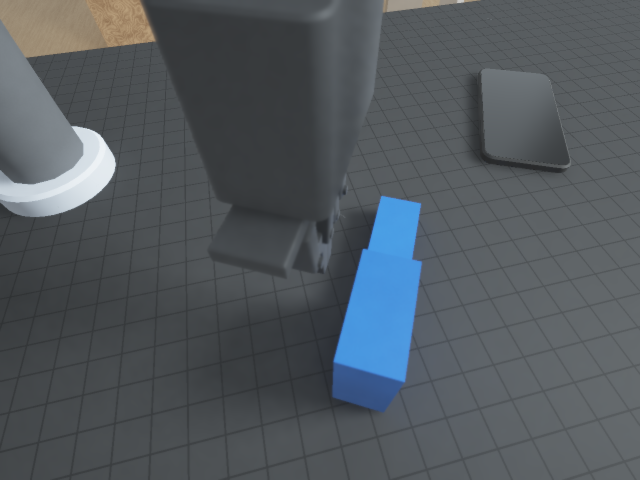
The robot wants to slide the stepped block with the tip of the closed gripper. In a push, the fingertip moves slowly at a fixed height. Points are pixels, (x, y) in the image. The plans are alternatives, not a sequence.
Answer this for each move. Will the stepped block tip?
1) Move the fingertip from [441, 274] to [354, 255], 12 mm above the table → No
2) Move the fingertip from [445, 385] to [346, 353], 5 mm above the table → No
